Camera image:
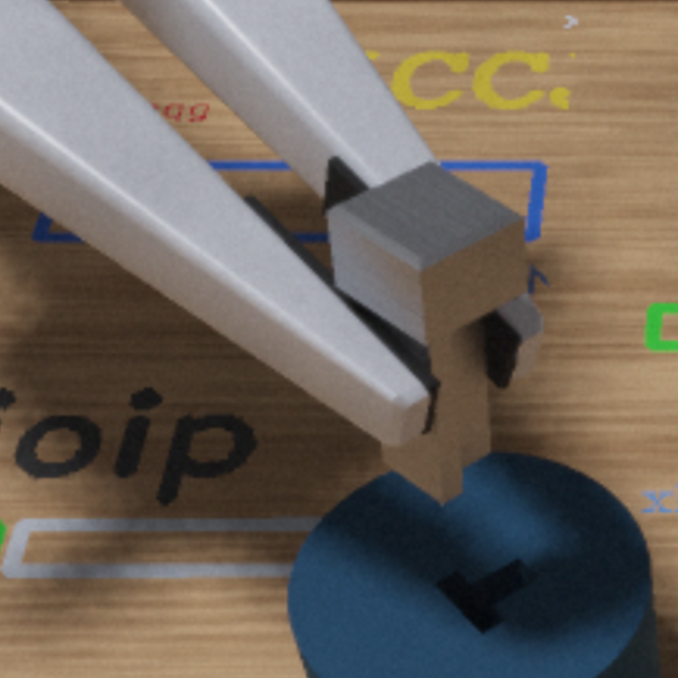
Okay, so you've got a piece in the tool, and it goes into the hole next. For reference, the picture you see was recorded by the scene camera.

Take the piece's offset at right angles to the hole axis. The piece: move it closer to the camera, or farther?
Closer
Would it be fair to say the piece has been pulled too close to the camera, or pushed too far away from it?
pushed
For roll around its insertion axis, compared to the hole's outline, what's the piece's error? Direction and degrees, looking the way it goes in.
Counterclockwise 8.8°
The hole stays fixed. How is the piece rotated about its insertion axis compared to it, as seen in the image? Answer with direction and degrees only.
counterclockwise 8.8 degrees
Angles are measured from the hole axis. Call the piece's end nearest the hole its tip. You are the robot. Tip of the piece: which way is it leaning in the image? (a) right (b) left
b
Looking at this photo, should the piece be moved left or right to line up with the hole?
It should be moved right.
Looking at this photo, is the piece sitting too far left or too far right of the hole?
It's sitting too far left.
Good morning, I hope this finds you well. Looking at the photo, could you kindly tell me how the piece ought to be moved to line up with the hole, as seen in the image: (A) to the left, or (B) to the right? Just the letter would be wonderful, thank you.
B
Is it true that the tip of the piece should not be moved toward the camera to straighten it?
Yes
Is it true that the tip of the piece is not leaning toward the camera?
No
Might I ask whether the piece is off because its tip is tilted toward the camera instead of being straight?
Yes
